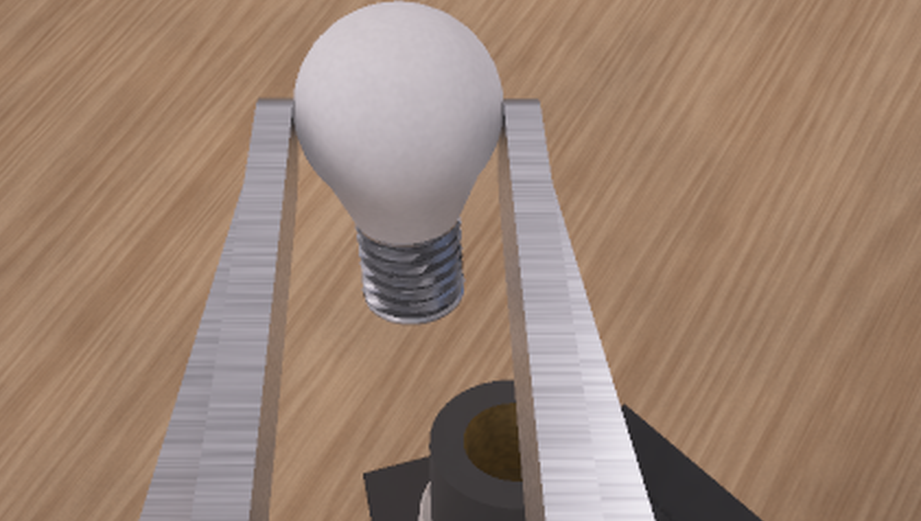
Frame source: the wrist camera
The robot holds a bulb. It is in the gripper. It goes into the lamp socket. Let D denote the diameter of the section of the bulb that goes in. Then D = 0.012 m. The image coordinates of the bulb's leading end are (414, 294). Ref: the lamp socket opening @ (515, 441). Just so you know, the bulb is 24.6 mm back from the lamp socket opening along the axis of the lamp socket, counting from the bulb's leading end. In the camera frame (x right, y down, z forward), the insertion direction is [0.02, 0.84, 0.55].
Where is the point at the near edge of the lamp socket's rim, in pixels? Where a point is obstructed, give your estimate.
(517, 481)

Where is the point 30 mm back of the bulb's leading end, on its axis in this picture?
(395, 73)

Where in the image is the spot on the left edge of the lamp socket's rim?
(463, 440)

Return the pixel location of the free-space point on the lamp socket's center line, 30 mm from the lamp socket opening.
(519, 255)

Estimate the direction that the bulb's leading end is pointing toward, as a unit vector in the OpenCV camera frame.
[0.07, 0.85, 0.53]

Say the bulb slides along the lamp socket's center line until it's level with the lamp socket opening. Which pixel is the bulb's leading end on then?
(418, 443)

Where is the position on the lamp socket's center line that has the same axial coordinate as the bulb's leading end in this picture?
(518, 291)

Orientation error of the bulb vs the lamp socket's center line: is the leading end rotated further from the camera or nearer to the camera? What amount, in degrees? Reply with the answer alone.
Nearer, 1°

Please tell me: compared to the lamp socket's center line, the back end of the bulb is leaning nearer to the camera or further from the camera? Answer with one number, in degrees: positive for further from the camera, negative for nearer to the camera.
1

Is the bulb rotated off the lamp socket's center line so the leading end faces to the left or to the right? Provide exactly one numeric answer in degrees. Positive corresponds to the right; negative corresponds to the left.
3
